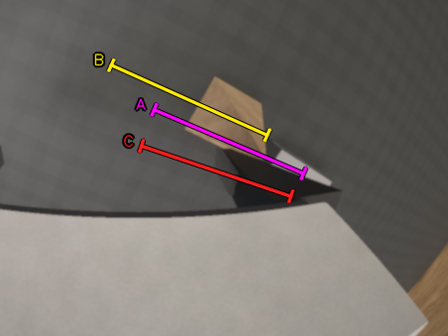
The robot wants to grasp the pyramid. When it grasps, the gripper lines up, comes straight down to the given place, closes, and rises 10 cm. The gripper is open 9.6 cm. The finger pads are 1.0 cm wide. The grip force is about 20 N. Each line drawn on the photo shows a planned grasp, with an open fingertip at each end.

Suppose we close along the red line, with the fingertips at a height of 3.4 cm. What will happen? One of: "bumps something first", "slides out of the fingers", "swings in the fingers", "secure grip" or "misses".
misses
